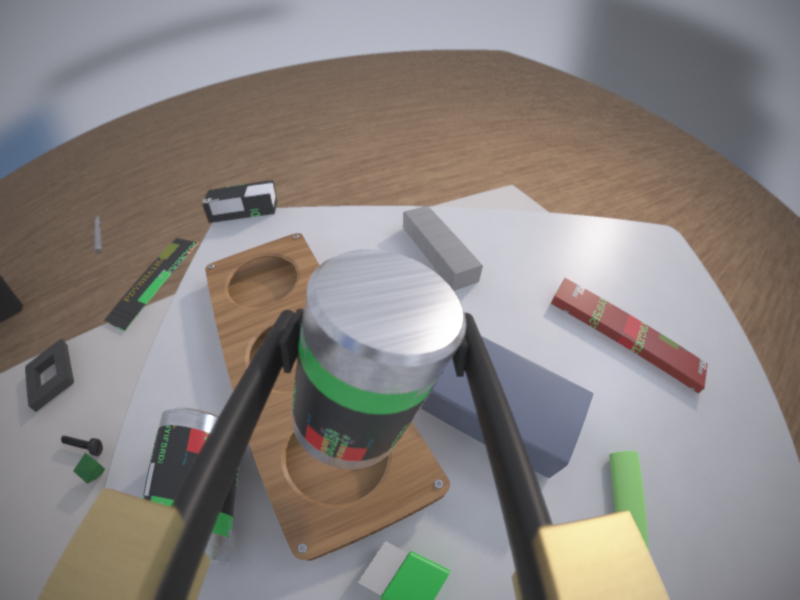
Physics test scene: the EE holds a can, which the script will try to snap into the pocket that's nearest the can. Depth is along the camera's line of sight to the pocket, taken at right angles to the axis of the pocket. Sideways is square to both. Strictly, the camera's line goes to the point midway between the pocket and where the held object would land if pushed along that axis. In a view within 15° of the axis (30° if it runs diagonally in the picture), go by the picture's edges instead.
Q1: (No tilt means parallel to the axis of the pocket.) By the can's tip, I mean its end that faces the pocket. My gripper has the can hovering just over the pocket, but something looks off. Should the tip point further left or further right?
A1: Further right.
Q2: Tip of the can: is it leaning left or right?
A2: Left.
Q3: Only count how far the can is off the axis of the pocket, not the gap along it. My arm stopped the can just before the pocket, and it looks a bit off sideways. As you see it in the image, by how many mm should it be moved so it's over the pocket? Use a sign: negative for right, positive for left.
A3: +9.0 mm
